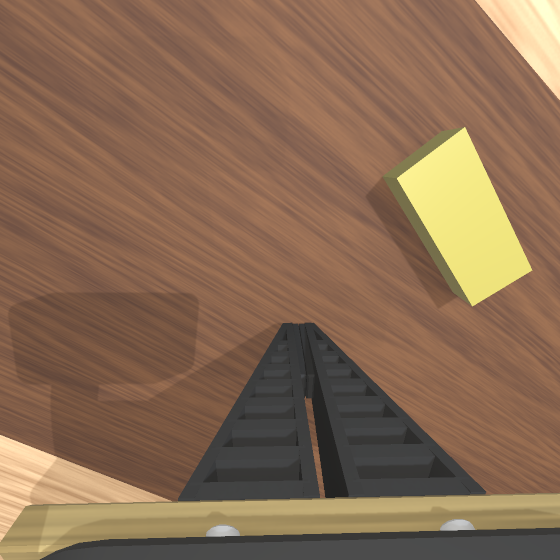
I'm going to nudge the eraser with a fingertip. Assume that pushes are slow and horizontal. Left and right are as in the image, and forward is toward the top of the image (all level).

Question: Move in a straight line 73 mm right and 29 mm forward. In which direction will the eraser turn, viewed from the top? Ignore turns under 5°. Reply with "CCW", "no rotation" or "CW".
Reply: CCW

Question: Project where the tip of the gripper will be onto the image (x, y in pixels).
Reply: [509, 258]
